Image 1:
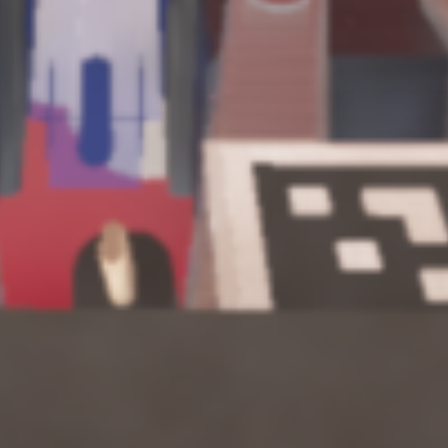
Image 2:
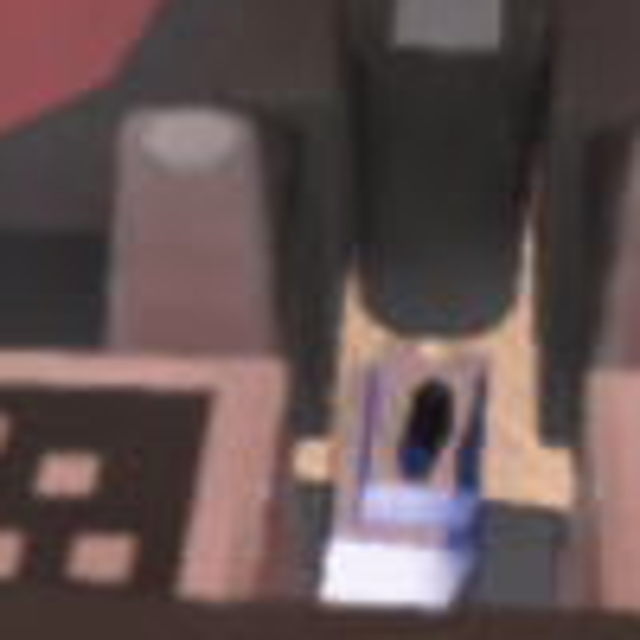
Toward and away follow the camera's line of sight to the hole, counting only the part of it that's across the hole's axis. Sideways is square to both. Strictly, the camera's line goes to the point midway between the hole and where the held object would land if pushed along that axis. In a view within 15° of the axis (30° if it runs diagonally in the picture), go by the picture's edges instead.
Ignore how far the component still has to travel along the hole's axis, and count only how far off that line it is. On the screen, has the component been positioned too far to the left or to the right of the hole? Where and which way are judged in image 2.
It has been positioned too far to the left.

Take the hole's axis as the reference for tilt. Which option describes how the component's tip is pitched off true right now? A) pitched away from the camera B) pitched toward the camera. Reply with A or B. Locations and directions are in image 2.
B

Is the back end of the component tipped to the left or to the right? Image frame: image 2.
left

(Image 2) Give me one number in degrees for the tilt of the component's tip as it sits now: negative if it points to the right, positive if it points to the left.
-10°

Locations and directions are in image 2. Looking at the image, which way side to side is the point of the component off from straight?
Right
